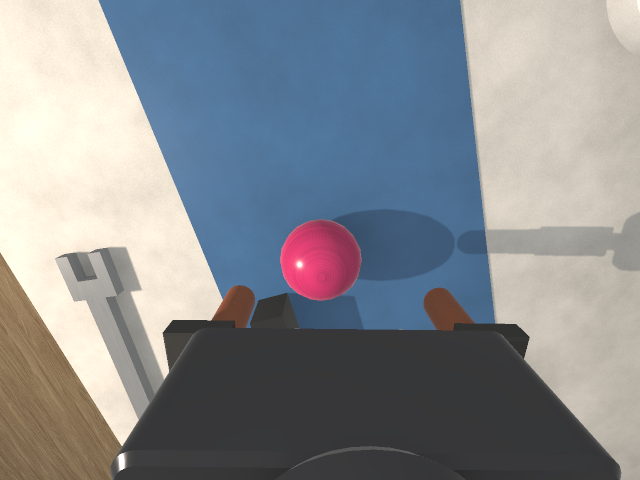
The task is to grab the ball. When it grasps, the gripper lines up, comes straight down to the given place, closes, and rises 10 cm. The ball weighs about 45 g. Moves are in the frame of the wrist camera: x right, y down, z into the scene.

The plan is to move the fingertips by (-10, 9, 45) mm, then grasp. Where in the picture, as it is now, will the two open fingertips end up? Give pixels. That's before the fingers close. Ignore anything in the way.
(253, 299) and (382, 301)

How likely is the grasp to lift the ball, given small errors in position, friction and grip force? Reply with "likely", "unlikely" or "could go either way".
unlikely

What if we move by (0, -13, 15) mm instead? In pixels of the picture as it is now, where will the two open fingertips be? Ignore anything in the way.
(261, 268) and (413, 270)

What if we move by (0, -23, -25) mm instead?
(243, 251) and (442, 253)

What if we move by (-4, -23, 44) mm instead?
(263, 247) and (393, 249)

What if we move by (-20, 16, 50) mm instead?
(239, 308) and (365, 309)

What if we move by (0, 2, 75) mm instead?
(276, 282) and (388, 283)

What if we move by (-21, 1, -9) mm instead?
(206, 303) and (383, 305)

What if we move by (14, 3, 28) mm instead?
(290, 294) and (431, 296)

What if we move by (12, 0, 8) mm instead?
(282, 294) and (441, 296)
